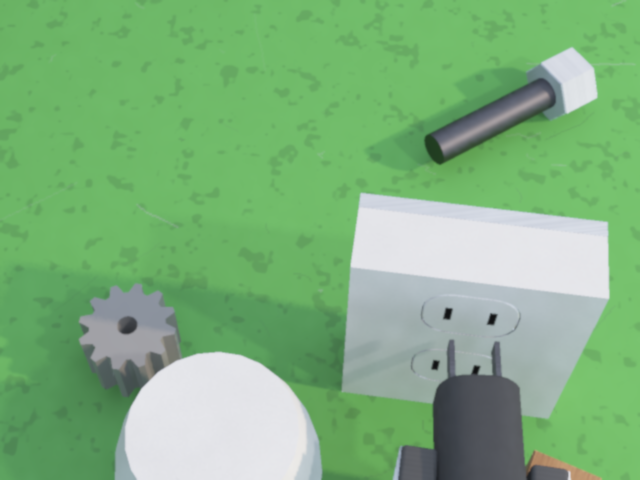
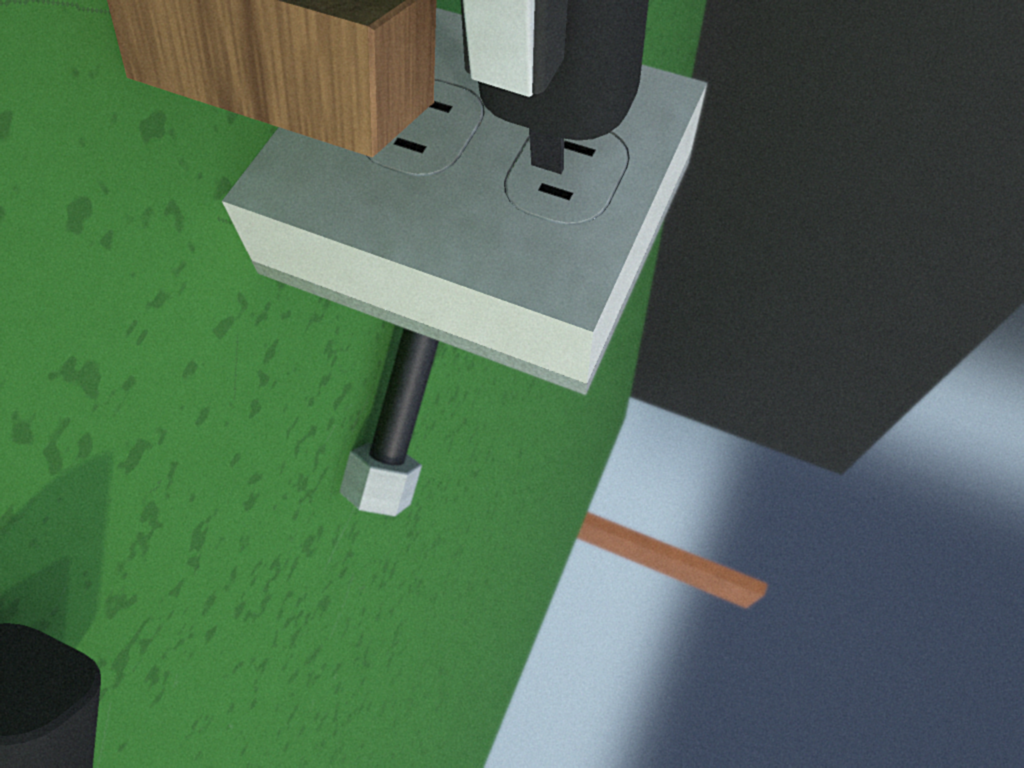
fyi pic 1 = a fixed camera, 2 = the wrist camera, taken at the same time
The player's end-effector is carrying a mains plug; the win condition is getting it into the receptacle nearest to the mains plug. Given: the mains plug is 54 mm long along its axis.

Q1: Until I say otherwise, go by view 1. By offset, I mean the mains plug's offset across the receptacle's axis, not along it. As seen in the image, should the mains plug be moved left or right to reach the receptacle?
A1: Left

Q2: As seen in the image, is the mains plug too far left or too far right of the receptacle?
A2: Too far right

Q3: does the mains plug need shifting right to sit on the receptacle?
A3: no

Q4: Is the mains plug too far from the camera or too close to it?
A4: Too far from the camera, by 1 mm.

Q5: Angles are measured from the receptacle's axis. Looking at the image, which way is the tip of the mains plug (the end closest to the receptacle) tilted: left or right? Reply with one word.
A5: left

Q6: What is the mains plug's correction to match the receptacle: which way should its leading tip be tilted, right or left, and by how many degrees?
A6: Right, 5.4 degrees

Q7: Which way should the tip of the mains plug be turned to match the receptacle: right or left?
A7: Right
